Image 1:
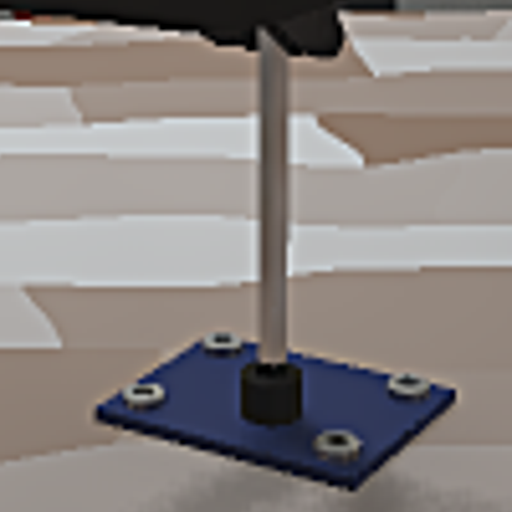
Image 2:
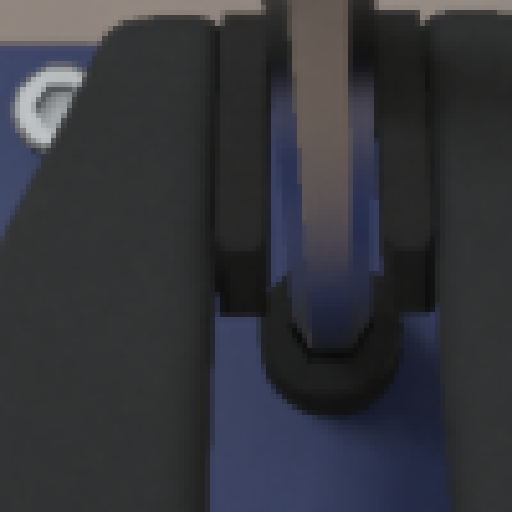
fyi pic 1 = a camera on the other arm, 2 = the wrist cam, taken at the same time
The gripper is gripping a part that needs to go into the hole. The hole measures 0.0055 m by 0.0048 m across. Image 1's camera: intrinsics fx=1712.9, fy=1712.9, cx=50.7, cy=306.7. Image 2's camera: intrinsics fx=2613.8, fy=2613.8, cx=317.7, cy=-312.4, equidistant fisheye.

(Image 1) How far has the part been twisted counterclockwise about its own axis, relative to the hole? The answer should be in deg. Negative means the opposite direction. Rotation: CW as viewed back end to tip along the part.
0
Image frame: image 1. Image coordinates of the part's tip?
[271, 360]
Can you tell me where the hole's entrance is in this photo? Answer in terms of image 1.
[271, 370]
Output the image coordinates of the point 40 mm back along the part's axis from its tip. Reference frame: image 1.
[274, 99]
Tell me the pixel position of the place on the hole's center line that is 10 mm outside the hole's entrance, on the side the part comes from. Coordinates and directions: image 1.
[272, 308]
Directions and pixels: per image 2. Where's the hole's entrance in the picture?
[330, 326]
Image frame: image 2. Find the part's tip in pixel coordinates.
[331, 319]
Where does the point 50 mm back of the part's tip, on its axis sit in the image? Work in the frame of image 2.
[321, 61]
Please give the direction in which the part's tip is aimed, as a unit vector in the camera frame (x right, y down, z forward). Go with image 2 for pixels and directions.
[0.01, 0.46, 0.89]
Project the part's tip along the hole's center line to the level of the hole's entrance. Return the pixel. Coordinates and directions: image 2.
[331, 325]
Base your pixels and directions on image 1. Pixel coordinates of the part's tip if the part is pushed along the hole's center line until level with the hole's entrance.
[271, 371]
